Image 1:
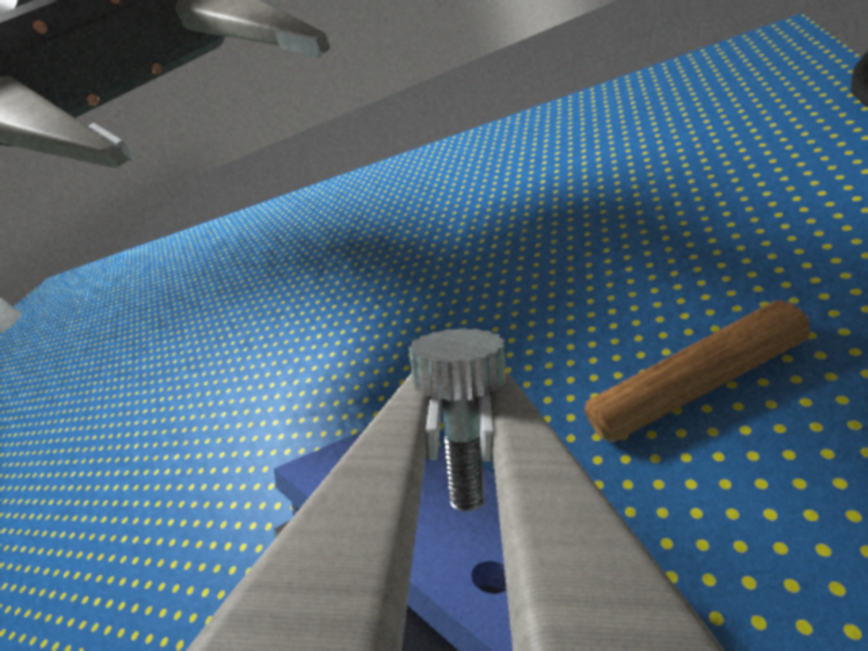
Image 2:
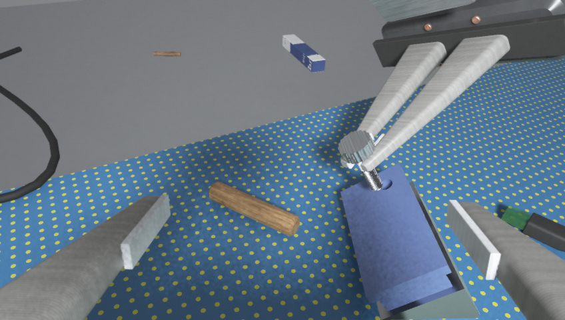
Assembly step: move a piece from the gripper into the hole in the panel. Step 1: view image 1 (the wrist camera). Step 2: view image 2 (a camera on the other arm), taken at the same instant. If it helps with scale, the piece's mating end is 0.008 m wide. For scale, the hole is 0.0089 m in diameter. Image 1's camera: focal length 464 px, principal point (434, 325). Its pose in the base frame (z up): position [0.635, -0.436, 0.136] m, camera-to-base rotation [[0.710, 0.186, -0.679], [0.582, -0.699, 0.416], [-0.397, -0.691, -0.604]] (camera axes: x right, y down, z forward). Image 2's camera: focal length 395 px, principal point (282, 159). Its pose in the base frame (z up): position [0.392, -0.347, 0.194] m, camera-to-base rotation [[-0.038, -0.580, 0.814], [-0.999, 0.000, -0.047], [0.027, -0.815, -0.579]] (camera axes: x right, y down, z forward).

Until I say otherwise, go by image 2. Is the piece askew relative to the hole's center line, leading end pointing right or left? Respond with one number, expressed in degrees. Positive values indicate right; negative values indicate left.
-4
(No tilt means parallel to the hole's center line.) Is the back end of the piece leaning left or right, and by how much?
Right, 4°
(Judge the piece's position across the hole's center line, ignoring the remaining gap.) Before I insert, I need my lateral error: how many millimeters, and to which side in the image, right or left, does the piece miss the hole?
5.3 mm, left
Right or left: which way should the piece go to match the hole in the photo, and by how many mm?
Right, 5.3 mm
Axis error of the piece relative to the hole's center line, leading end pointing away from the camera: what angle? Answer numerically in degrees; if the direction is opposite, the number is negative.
2
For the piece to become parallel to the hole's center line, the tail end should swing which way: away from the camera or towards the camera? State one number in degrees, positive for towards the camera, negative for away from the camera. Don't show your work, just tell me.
-2
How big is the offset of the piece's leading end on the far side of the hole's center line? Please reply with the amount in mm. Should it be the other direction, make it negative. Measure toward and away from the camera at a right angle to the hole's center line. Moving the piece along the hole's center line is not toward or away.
-9.8
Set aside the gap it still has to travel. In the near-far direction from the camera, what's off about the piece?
It's too near the camera.
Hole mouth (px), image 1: (491, 576)
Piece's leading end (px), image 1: (467, 501)
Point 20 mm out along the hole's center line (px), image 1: (495, 494)
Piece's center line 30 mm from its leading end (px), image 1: (459, 379)
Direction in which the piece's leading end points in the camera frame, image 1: [0.08, 0.95, 0.30]
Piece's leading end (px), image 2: (376, 186)
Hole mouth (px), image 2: (385, 184)
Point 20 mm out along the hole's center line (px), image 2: (372, 163)
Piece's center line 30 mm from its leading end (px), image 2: (359, 151)
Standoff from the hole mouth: 11.1 mm
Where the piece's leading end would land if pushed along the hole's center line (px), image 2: (384, 197)
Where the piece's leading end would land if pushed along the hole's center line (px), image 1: (466, 542)
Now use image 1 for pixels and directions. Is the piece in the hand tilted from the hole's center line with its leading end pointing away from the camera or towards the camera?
Away
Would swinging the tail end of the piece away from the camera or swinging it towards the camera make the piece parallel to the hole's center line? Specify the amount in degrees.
Away, 3 degrees
